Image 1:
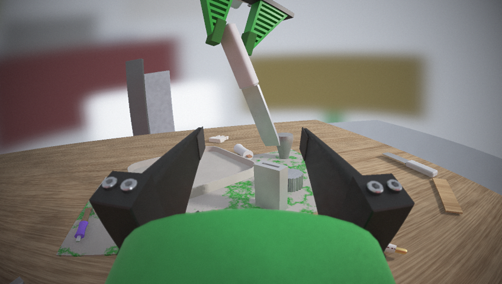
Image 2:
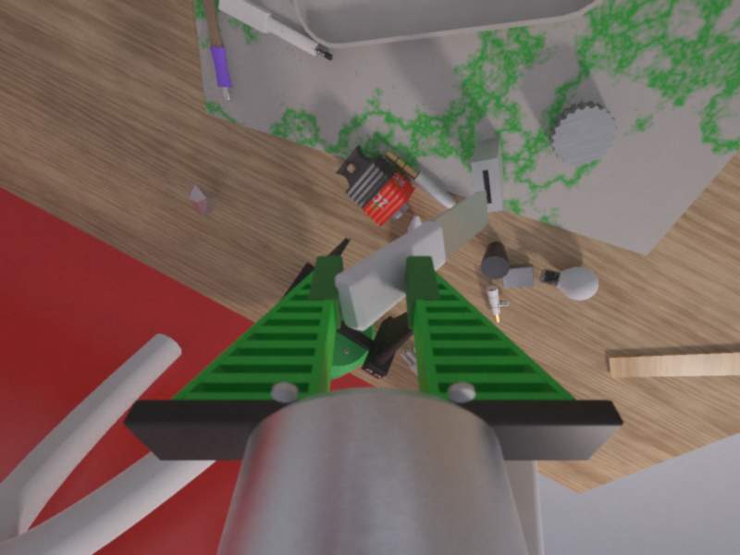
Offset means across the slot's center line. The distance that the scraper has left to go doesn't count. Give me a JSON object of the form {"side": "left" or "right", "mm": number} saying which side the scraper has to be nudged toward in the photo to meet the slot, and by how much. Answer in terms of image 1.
{"side": "left", "mm": 2.7}

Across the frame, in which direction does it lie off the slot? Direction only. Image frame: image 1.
right

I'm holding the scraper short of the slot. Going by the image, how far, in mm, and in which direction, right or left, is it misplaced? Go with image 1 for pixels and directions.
2.7 mm, right

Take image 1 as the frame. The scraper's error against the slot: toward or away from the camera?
Toward

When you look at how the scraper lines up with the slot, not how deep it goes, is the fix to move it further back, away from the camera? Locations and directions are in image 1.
Yes

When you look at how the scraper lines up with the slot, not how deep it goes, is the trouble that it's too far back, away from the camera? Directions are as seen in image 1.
No

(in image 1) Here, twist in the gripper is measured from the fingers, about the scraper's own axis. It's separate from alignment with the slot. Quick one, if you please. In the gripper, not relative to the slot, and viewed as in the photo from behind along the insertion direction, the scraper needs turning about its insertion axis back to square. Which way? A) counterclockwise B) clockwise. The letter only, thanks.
B

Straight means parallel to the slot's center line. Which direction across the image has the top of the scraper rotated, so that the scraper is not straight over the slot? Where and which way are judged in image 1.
Left

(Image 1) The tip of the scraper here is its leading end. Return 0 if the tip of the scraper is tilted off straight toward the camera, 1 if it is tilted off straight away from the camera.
1

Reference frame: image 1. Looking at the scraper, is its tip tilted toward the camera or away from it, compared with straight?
away
